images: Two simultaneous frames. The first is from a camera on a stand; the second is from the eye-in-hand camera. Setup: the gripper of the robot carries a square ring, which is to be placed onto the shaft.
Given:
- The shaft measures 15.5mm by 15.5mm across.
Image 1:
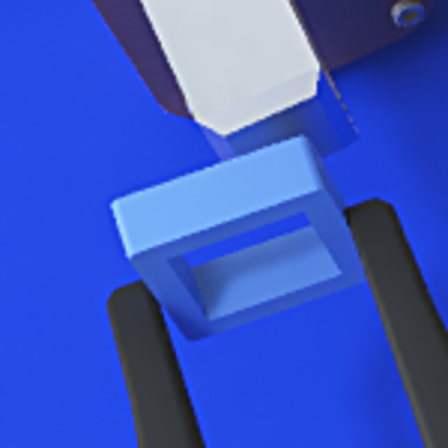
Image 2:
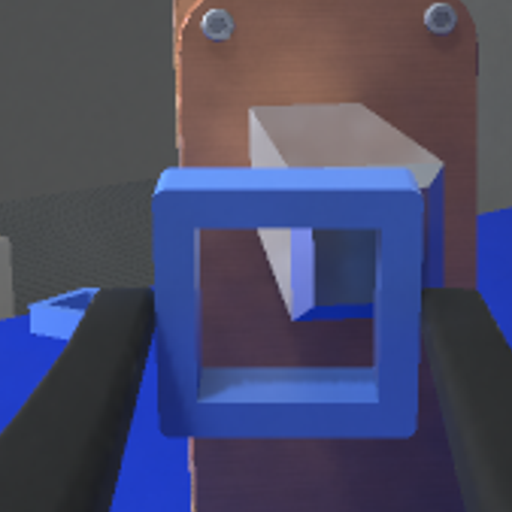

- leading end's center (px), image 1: (237, 213)
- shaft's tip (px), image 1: (285, 142)
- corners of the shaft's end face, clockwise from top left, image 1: (224, 135), (315, 94), (345, 148), (256, 188)
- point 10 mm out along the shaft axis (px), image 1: (314, 203)
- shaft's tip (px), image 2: (371, 246)
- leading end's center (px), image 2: (287, 287)
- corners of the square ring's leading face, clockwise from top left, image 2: (159, 167), (415, 167), (409, 402), (166, 402)
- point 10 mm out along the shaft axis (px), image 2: (388, 269)
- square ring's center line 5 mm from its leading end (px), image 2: (287, 306)
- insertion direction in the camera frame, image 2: [-0.10, -0.19, 0.98]
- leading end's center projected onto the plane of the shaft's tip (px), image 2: (283, 276)
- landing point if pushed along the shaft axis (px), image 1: (224, 184)
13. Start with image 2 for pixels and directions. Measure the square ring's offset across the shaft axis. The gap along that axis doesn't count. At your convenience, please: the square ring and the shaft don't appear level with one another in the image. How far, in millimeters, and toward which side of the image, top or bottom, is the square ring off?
Toward the bottom, 2.8 mm
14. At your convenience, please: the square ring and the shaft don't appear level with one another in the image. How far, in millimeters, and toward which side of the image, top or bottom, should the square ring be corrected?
Toward the top, 2.8 mm
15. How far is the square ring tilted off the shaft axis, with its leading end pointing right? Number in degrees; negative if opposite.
6
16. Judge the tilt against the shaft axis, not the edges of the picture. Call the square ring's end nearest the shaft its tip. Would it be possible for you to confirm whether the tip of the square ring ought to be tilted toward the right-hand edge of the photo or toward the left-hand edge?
It ought to be tilted toward the left-hand edge.
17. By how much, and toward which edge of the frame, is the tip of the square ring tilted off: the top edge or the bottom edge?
6° toward the top edge
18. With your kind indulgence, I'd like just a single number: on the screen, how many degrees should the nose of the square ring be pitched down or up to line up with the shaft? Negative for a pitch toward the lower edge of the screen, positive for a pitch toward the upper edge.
-6°
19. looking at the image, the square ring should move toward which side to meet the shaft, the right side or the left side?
the right side
